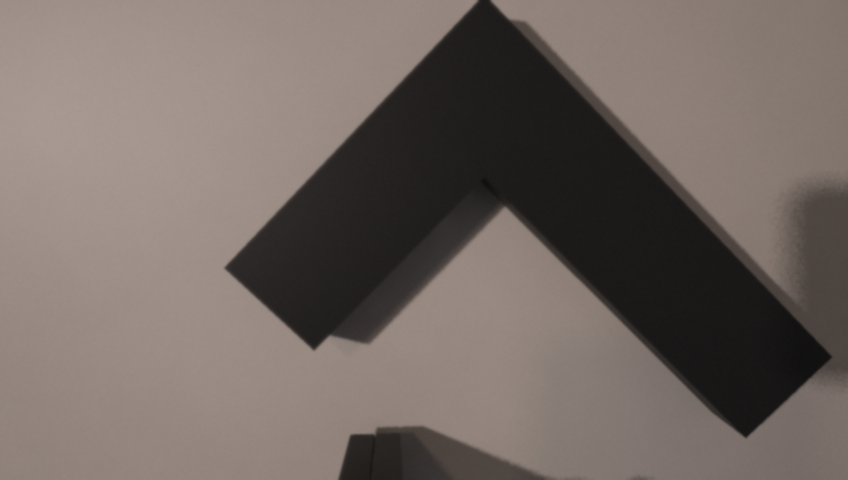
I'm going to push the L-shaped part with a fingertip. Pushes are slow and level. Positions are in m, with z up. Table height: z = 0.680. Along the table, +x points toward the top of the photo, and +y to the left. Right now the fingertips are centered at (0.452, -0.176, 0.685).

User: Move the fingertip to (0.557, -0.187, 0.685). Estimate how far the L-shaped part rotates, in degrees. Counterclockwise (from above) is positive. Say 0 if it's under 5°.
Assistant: -53
